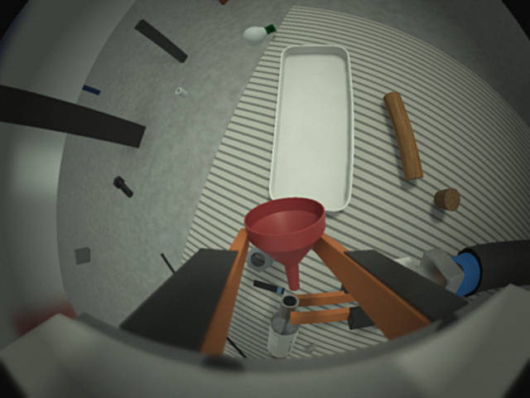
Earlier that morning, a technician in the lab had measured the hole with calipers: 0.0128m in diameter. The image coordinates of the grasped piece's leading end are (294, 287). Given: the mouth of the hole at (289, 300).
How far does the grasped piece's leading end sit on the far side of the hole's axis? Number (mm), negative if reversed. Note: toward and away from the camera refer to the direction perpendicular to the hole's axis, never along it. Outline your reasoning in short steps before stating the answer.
Leading end at (294, 287), hole at (289, 300)
Gap along the axis ≈ 24.0 mm
Pushed straight in, it lands at (290, 306)
Its miss has a component of 5.1 px to the near side
Scale that way ≈ 0.87 px/mm
Offset = 5.1 / 0.87 = 5.9 mm
Answer: -5.9

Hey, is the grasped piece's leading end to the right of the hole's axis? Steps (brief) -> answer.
Leading end at (294, 287), hole at (289, 300)
Gap along the axis ≈ 24.0 mm
Pushed straight in, it lands at (290, 306)
Its miss has a component of 1.7 px right
Scale that way ≈ 1.17 px/mm
Offset = 1.7 / 1.17 = 1.5 mm
Answer: Yes

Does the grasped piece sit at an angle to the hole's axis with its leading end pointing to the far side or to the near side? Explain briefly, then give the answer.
Leading end at (294, 287)
50 mm back along its center line: (286, 233)
If it were straight, that would be at (303, 231)
The difference has a component of 2.6 px to the near side
At about 0.79 px/mm, that's 2.6 / 0.79 = 3.3 mm
Its back end leans asin(3.3 / 50) = 4° that way, so its leading end points to the far side
Answer: Far side

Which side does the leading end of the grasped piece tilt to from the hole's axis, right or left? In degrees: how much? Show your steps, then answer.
Leading end at (294, 287)
50 mm back along its center line: (286, 233)
If it were straight, that would be at (303, 231)
The difference has a component of 16.2 px left
At about 1.6 px/mm, that's 16.2 / 1.6 = 10.1 mm
Its back end leans asin(10.1 / 50) = 12° that way, so its leading end points right
Answer: Right, 12 deg
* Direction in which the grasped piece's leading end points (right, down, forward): [0.18, 0.92, 0.35]
